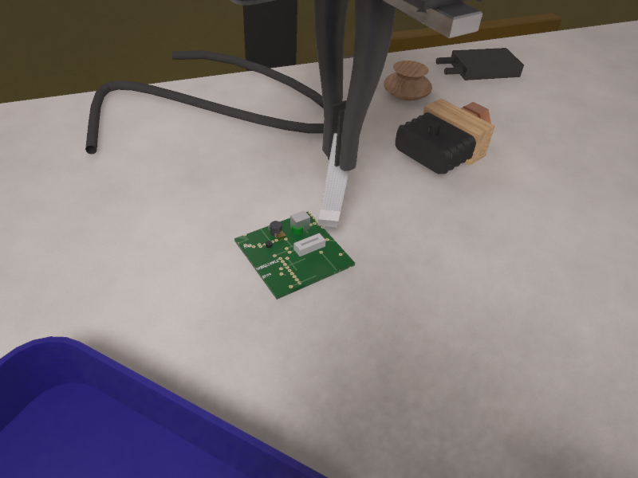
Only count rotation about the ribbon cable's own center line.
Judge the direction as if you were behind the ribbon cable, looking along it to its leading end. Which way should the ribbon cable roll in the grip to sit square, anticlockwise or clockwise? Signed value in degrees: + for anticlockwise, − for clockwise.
+31
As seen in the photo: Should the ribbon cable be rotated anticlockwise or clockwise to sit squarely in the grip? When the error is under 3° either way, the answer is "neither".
Anticlockwise
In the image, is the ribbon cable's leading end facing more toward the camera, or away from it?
Away
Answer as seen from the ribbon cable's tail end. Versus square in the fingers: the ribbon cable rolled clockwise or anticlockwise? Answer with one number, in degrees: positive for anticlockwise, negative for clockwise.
-31
